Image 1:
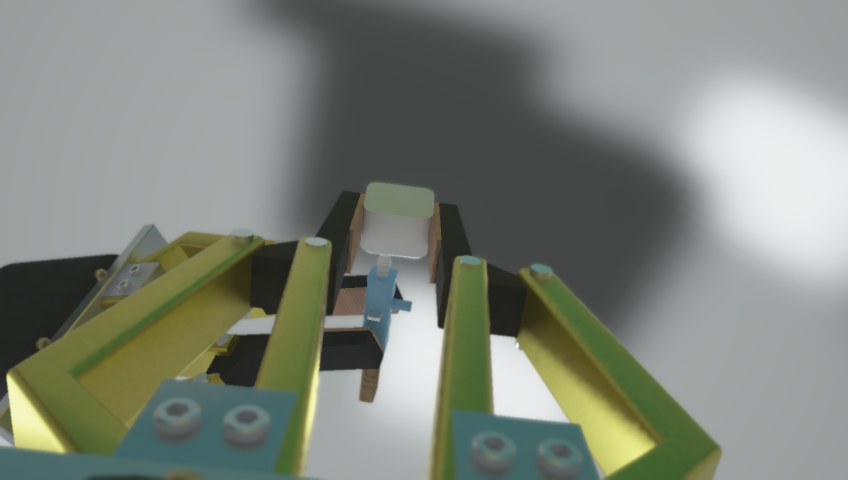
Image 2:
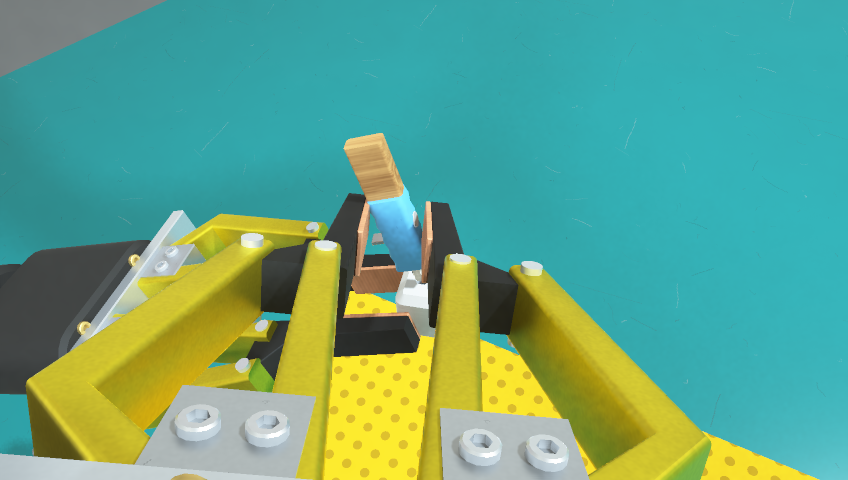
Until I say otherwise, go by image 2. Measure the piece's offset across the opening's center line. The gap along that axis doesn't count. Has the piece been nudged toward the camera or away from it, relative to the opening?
Toward it
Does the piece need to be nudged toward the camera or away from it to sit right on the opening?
Away from it
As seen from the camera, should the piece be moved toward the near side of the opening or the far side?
far
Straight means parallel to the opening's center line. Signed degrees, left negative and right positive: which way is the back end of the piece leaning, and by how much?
-14°
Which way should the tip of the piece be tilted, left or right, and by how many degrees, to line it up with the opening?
Left, 14 degrees
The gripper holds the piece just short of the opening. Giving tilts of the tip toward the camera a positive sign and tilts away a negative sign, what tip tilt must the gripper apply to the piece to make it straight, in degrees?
-4°
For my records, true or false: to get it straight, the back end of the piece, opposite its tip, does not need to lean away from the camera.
True
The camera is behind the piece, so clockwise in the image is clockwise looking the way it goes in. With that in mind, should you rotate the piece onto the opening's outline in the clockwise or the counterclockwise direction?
Rotate it in the clockwise direction.
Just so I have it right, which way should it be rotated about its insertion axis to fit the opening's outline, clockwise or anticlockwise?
Clockwise
